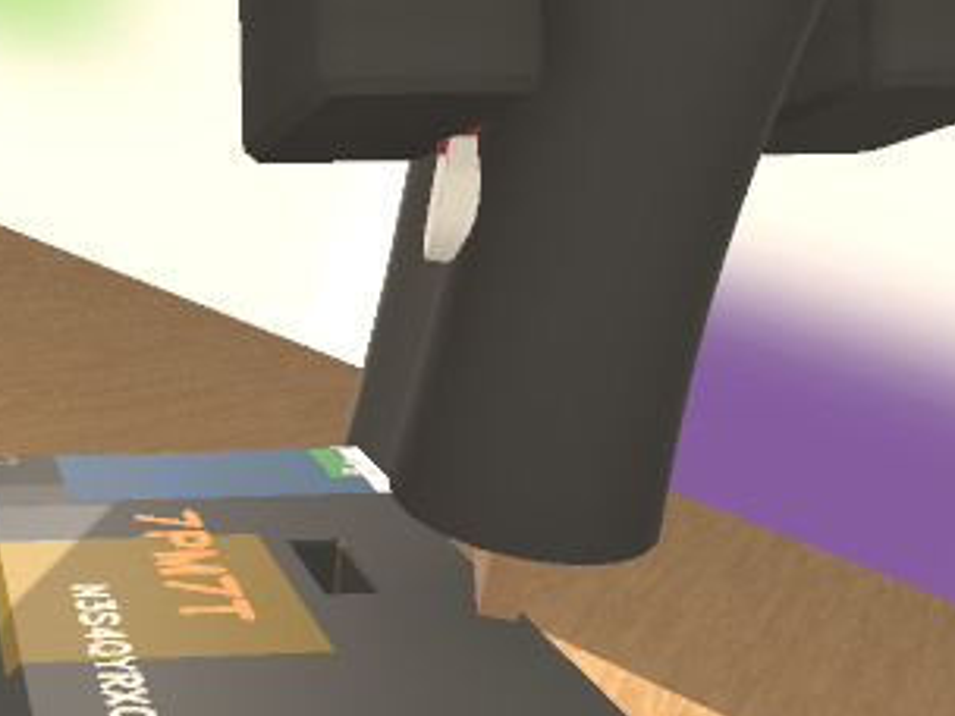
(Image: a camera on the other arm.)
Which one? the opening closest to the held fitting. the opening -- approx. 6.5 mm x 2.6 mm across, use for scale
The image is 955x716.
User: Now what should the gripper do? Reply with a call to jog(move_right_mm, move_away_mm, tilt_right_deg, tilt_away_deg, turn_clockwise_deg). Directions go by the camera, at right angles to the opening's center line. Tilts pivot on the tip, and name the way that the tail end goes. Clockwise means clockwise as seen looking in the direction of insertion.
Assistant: jog(-7.6, 1.8, -5, 5, -19)
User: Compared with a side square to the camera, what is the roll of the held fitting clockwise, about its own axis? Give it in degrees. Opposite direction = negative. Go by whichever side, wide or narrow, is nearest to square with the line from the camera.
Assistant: -9
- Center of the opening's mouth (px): (333, 565)
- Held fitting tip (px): (493, 589)
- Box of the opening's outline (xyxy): [290, 540, 379, 593]
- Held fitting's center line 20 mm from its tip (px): (598, 171)
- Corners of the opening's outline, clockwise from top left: (290, 542), (338, 540), (379, 591), (327, 593)
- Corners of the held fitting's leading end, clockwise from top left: (472, 558), (509, 564), (517, 622), (476, 615)
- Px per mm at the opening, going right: 20.4
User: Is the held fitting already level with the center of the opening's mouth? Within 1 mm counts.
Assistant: Yes
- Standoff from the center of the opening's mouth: 0.5 mm
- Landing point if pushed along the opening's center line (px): (492, 598)
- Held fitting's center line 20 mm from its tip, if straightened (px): (550, 161)
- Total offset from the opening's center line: 7.8 mm
